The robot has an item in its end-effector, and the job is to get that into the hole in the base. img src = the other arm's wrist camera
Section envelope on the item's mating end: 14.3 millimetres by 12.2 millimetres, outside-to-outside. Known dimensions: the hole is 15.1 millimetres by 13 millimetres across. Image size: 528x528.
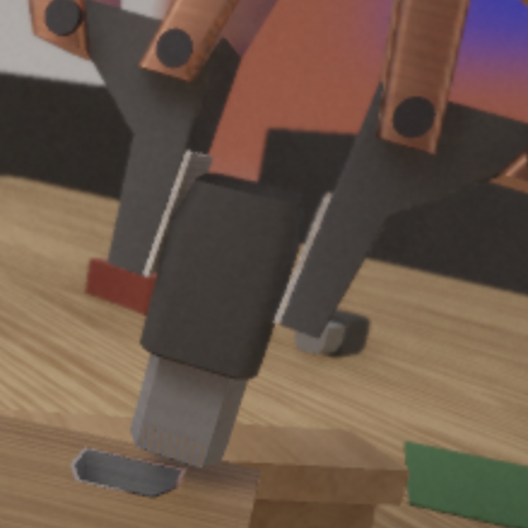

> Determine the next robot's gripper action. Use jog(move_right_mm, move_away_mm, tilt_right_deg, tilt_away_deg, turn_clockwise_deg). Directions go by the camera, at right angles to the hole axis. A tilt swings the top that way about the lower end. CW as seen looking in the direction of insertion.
jog(-6.8, -4.7, -6, 5, -1)
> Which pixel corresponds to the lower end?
[176, 443]
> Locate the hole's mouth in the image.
[124, 473]
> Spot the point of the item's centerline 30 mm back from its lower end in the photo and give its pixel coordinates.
[232, 252]
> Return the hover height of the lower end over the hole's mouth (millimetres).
4 mm
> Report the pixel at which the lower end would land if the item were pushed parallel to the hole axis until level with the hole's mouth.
[171, 470]
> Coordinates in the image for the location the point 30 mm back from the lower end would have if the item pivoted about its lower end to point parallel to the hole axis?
[210, 245]
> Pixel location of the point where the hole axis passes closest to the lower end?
[129, 446]
